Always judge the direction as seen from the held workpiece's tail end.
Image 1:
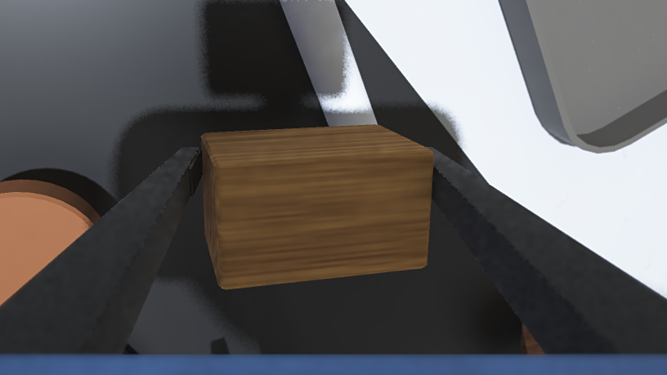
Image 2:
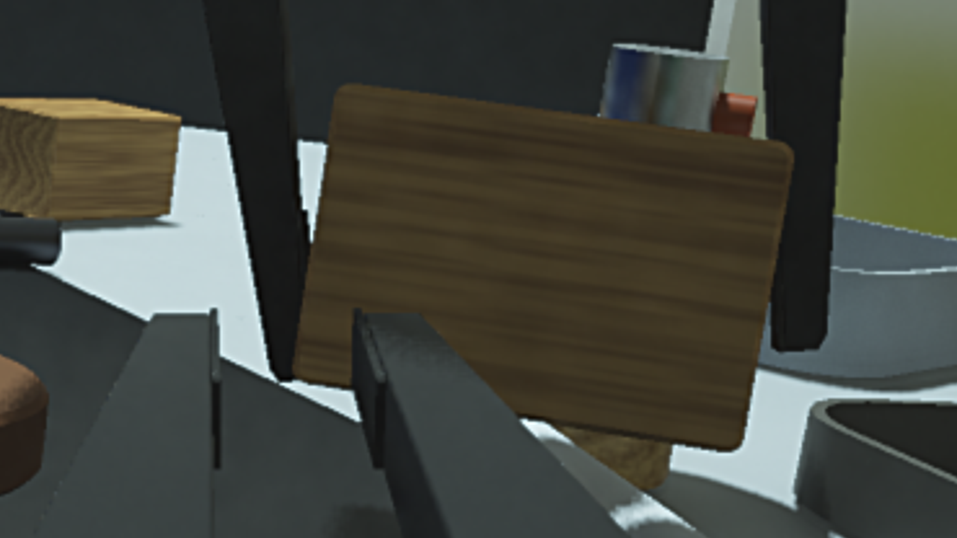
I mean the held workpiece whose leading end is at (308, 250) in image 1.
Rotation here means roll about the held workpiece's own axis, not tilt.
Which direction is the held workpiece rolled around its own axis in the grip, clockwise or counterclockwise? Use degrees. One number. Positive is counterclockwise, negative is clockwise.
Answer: 12.8
